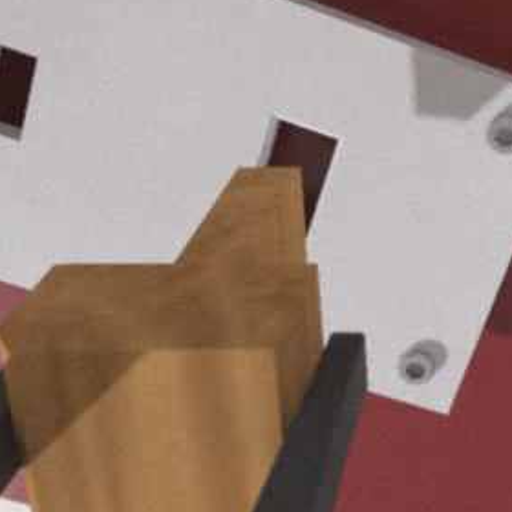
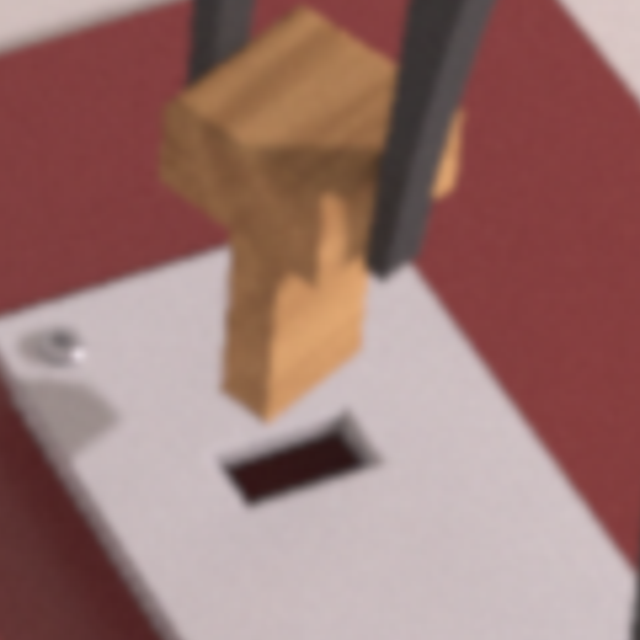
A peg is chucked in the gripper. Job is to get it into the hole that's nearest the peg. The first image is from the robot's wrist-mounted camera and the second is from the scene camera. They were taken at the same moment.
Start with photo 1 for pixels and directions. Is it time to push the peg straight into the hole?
Not yet. Swing the peg's back end 3° left, pivoting on its leading end. Twist it 19° clockwise, as seen from its back end. Move the peg 1.7 mm left and 0.5 mm toward the bottom of the picture. Then slide it straight in.
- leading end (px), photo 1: (275, 229)
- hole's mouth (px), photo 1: (289, 187)
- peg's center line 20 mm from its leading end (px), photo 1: (220, 334)
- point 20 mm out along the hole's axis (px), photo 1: (231, 276)
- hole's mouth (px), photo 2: (294, 457)
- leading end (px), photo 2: (290, 371)
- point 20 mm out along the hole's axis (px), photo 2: (318, 318)
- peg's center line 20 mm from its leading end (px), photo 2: (302, 223)
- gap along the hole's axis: 11.5 mm
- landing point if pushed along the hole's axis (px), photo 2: (277, 450)
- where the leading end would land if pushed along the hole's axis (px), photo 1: (304, 182)
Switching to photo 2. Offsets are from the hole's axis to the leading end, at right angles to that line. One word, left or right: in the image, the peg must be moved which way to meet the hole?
right
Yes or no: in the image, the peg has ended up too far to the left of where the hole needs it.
Yes
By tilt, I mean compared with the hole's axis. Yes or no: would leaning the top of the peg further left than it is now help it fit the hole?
no
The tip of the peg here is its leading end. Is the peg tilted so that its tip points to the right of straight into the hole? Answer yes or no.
yes
